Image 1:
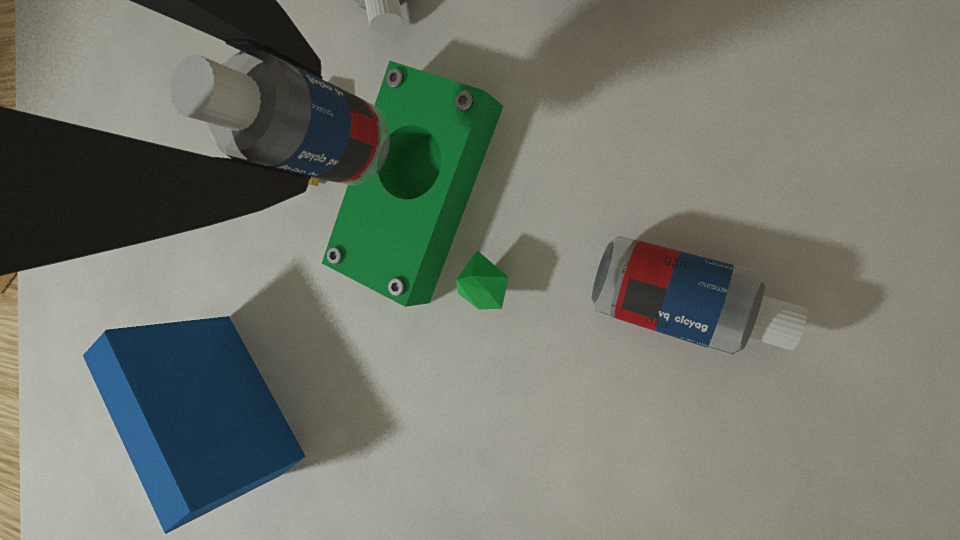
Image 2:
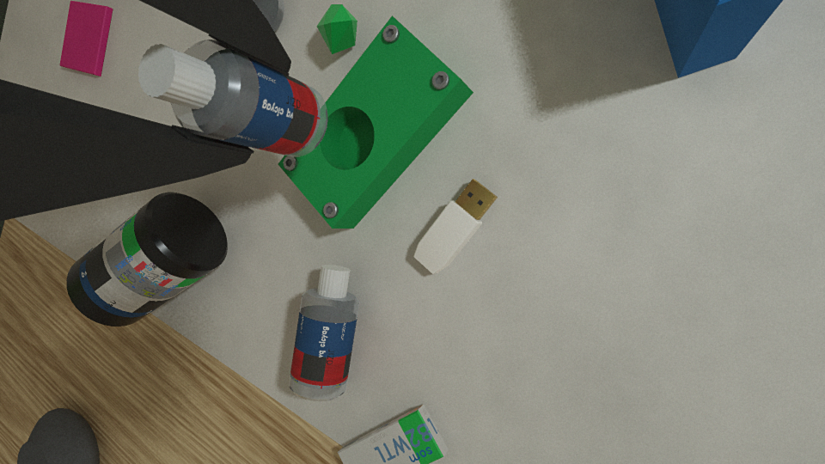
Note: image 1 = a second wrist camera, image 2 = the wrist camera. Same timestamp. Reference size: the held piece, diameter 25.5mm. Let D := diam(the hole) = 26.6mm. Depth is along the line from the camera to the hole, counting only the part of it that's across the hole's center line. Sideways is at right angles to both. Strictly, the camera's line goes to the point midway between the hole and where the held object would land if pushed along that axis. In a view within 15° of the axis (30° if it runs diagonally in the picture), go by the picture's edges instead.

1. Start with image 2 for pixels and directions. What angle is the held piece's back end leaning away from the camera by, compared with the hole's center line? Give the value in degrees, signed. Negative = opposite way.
0
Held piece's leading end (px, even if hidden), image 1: (357,144)
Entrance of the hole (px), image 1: (408,162)
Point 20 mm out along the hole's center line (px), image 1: (376,151)
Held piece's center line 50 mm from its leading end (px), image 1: (218,95)
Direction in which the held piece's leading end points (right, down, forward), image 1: [0.39, -0.01, 0.92]
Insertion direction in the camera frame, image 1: [0.39, -0.01, 0.92]
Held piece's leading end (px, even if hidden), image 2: (300,122)
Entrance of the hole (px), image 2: (346,138)
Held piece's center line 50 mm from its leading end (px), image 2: (179,78)
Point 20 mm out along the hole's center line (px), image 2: (318,128)
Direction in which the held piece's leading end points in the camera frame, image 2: [0.38, -0.01, 0.92]
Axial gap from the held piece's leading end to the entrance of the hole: 30.7 mm
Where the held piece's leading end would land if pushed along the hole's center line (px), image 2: (345,137)
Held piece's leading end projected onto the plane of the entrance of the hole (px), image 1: (409,162)
